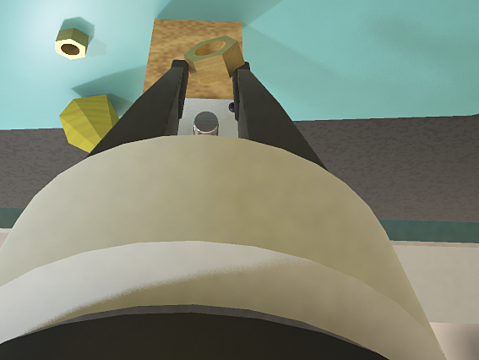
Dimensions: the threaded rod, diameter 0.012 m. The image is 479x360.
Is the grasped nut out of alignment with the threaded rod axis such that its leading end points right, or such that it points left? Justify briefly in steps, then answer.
Leading end at (218, 71)
10 mm back along its center line: (210, 48)
If it were straight, that would be at (219, 54)
The difference has a component of 9.0 px left
At about 2.64 px/mm, that's 9.0 / 2.64 = 3.4 mm
Its rear end leans asin(3.4 / 10) = 20° that way, so its leading end points right
Answer: right

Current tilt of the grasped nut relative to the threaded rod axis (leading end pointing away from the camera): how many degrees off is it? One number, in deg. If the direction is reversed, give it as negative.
-28

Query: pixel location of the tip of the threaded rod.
(206, 121)

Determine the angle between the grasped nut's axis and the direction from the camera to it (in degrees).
67

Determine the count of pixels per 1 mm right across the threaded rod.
2.2

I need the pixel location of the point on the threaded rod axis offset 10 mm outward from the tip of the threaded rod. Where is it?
(206, 110)

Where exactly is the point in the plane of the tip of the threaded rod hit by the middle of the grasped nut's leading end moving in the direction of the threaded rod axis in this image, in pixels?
(215, 121)
